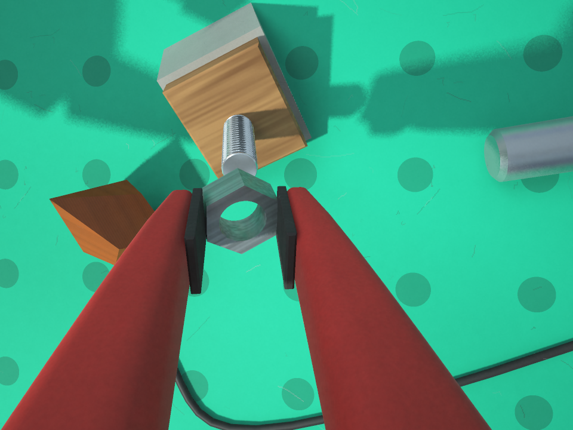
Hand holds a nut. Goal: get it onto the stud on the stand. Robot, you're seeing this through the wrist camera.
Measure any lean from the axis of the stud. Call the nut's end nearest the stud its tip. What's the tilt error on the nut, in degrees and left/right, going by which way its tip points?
9.5° left
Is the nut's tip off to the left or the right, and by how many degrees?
The left, 9.5°
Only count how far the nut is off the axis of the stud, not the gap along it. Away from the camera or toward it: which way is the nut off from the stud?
away
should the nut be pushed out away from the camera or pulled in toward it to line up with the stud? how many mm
pulled in toward the camera, 1 mm
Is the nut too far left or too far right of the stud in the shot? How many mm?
Left, 1 mm
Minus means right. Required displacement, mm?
-1 mm
